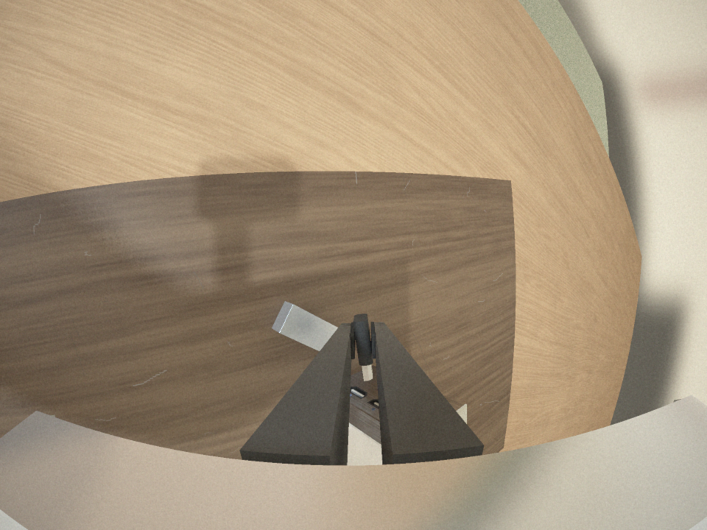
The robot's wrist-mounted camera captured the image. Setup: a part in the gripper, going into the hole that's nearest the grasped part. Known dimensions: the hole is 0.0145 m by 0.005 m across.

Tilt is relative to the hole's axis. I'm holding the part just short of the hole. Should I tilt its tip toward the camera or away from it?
Away from the camera.
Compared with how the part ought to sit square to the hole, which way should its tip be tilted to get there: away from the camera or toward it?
Away from the camera
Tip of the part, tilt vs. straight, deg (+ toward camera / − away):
7°
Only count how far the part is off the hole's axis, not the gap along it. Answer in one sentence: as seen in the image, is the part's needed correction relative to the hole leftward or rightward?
Its needed correction is rightward.
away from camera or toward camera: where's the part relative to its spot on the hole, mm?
away from camera, 1.9 mm
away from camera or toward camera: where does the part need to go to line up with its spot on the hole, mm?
toward camera, 1.9 mm
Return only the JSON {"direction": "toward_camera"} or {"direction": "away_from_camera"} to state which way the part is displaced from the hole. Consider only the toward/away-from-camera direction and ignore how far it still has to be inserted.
{"direction": "away_from_camera"}
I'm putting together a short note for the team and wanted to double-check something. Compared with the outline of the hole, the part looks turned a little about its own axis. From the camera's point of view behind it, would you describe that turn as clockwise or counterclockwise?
Clockwise
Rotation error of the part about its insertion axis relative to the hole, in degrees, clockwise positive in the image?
+37
